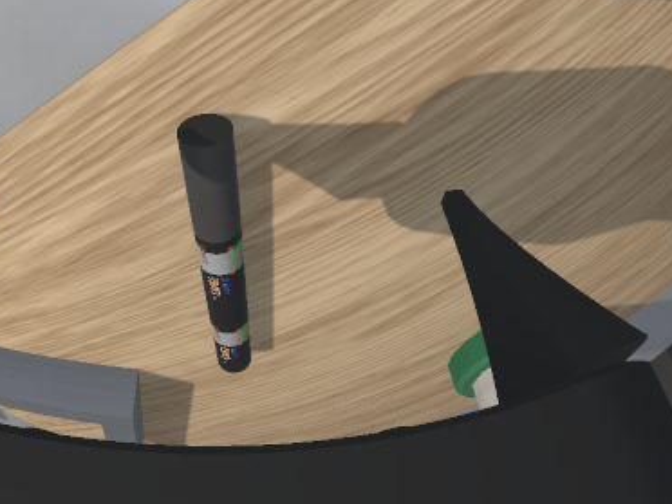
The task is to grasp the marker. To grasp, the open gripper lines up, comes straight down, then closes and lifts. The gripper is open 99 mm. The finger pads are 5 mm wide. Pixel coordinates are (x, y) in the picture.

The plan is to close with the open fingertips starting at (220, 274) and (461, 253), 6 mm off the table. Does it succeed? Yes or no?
No
